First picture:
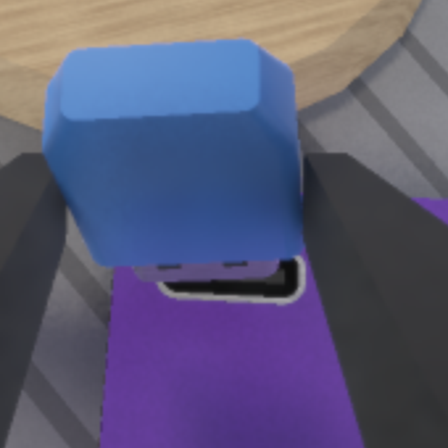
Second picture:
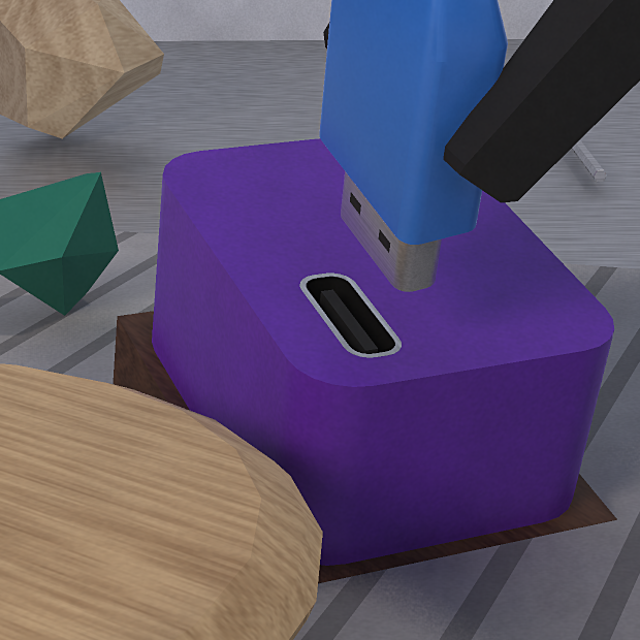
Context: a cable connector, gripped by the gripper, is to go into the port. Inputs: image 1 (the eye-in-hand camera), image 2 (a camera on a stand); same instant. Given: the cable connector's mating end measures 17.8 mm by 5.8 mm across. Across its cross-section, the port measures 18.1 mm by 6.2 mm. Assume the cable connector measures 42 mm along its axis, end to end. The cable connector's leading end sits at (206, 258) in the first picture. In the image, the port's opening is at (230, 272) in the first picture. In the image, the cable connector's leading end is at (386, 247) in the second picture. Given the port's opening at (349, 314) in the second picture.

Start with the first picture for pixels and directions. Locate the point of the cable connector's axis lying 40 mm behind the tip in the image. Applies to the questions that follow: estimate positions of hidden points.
(162, 88)
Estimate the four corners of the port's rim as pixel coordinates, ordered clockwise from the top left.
(163, 246), (299, 253), (299, 299), (160, 291)
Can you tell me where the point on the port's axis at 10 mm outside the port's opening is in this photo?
(233, 248)
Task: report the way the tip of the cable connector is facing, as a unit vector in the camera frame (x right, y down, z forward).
[0.12, 0.51, 0.85]
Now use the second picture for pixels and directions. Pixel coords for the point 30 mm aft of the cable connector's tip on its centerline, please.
(413, 41)
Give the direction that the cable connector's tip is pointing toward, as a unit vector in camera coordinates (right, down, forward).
[-0.09, 0.72, 0.69]
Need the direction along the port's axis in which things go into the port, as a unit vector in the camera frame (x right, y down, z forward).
[-0.12, 0.81, 0.58]
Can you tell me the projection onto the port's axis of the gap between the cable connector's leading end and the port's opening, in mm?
11.8 mm
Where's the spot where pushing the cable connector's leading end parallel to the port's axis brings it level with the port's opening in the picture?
(374, 326)
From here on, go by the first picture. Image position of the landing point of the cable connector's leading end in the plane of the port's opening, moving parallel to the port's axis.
(204, 286)
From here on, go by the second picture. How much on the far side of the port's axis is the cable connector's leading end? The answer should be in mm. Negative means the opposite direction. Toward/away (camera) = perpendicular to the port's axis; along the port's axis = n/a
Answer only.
-1.9
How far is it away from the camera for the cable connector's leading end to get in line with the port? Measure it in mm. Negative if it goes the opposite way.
1.9
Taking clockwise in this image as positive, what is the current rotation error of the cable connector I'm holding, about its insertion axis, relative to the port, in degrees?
-3°
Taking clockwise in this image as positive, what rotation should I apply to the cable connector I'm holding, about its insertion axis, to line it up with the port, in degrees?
+3°
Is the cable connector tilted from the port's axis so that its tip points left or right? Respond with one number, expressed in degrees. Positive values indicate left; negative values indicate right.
-1
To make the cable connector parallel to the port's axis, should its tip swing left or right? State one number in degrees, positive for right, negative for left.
-1
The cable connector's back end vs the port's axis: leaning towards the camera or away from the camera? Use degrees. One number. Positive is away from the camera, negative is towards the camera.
-9
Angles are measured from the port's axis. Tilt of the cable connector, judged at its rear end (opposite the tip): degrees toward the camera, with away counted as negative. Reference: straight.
9°
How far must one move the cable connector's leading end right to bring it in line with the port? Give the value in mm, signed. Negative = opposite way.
-3.4
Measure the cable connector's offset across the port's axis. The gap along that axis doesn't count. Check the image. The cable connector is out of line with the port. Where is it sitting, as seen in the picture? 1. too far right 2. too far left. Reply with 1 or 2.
1
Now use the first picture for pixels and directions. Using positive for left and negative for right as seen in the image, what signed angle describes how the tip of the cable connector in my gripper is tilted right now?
-7°
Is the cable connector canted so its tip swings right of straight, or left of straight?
Right
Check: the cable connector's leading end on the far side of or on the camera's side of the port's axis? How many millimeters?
camera's side, 2.2 mm
